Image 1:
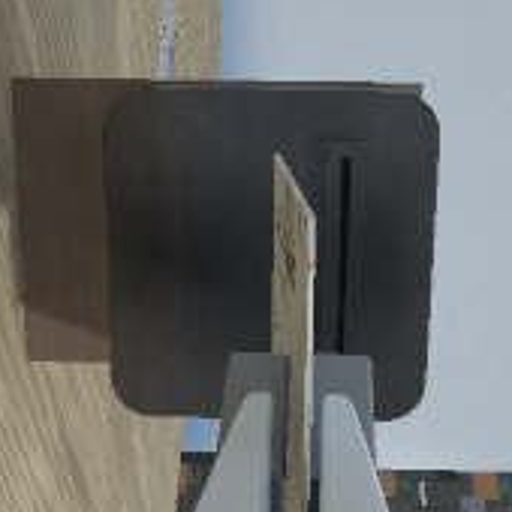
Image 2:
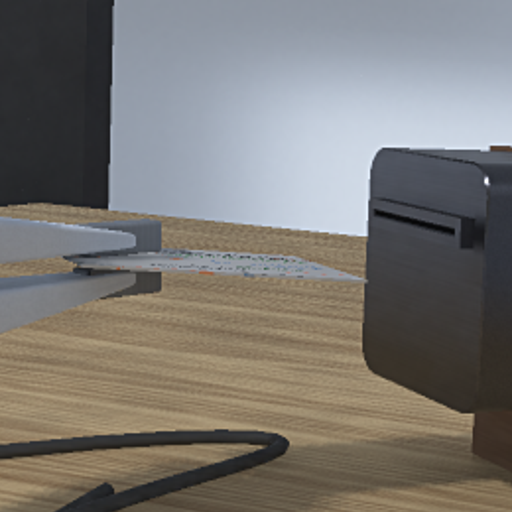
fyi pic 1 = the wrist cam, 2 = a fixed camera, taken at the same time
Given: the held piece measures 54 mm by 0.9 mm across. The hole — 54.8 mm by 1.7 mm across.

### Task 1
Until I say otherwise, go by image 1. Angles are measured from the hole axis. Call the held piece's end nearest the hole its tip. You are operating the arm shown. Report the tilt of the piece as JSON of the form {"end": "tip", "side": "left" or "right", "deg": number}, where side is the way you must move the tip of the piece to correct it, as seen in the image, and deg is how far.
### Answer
{"end": "tip", "side": "right", "deg": 4}
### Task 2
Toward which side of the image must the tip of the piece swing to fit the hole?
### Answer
Right
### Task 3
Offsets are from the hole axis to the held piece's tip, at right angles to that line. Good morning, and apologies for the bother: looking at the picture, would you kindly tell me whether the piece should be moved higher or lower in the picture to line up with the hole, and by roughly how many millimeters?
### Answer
Lower, by 3.8 mm
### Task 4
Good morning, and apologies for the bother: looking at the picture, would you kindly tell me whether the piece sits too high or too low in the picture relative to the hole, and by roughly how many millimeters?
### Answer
Too high, by 3.8 mm
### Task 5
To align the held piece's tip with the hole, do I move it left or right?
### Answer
Right
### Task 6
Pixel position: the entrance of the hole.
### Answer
x=342, y=276
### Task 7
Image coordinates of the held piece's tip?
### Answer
x=275, y=285
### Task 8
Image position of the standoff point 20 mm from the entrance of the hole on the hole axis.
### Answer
x=346, y=296
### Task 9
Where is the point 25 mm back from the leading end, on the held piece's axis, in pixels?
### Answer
x=281, y=314
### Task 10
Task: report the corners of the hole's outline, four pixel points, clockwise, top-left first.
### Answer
x=342, y=161, x=350, y=161, x=342, y=384, x=335, y=384
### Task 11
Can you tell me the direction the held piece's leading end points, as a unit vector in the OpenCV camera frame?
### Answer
[-0.04, -0.26, 0.96]
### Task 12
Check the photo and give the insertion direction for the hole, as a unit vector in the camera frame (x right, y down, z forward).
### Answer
[0.03, -0.26, 0.96]
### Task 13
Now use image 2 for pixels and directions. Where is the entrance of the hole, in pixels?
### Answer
x=411, y=222
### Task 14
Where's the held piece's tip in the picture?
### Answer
x=329, y=269
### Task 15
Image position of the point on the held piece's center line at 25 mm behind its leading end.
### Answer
x=255, y=264
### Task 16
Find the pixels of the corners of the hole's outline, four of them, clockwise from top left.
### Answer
x=374, y=210, x=452, y=229, x=452, y=234, x=374, y=215
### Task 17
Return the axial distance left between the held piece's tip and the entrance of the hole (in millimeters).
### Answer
26.5
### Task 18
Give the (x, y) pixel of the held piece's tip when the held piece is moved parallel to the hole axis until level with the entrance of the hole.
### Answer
x=404, y=267
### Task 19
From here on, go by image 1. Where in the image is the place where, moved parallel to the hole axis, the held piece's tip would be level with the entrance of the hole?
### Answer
x=278, y=260
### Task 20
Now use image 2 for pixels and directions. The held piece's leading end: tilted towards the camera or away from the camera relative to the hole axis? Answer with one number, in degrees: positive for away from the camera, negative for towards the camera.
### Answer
0
